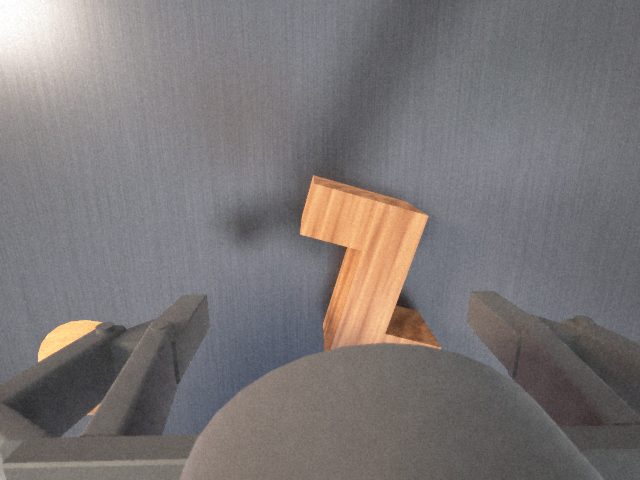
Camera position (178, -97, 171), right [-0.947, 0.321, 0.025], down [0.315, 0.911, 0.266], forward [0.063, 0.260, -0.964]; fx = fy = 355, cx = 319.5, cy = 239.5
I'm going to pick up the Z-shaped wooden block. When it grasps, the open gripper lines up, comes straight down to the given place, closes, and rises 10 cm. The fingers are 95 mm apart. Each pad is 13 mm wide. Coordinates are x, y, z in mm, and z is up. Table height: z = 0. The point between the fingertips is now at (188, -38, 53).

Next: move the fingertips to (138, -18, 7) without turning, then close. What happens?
A finger hits the Z-shaped wooden block on the way in.
